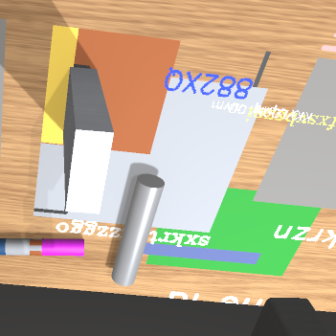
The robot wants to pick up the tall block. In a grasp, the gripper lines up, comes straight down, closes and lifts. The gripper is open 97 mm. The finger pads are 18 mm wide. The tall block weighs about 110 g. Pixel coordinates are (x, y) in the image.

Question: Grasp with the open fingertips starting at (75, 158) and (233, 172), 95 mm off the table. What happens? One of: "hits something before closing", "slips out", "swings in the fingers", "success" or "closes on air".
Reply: hits something before closing
